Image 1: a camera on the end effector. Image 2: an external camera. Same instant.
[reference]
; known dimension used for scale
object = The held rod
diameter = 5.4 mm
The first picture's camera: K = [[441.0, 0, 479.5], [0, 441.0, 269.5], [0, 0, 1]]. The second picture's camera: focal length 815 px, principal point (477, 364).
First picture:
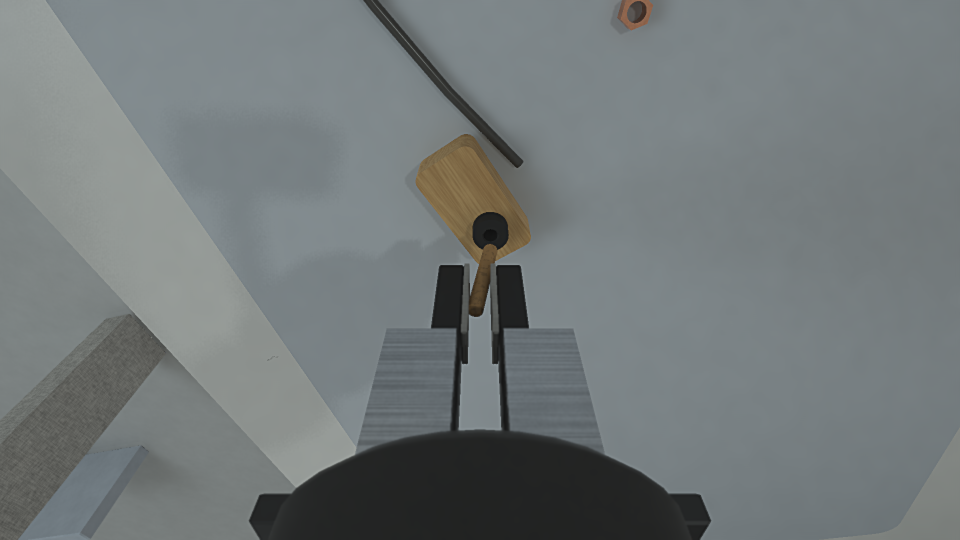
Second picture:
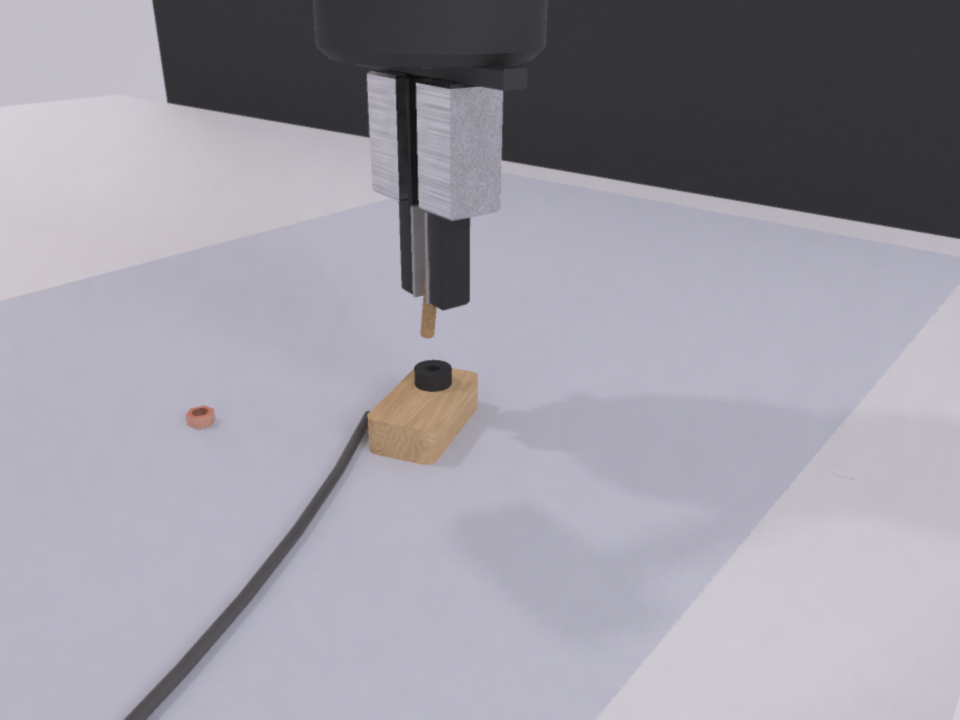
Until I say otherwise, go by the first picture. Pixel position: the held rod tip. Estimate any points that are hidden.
(490, 249)
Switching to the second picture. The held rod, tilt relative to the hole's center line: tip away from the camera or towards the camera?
Away
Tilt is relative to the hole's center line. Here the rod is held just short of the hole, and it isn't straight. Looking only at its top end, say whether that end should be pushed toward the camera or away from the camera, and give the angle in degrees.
Away from the camera, 7°
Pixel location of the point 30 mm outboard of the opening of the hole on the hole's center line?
(431, 297)
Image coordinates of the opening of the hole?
(432, 367)
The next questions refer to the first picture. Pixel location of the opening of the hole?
(490, 235)
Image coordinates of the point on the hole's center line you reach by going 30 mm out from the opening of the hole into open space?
(492, 278)
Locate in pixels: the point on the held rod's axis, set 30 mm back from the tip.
(477, 298)
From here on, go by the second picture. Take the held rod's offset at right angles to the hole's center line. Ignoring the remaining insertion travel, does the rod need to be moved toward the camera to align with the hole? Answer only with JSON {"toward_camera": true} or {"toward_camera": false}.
{"toward_camera": false}
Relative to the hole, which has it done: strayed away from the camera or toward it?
toward
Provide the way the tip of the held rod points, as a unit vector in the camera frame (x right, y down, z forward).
[-0.11, 0.84, 0.54]
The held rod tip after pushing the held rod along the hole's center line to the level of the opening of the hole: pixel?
(427, 369)
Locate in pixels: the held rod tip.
(427, 335)
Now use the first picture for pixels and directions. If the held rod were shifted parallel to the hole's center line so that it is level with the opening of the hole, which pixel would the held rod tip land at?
(489, 230)
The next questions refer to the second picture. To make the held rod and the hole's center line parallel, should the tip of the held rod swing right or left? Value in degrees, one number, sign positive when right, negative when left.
5
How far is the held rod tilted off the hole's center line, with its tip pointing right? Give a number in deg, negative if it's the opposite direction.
-5
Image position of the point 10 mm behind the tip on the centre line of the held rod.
(429, 313)
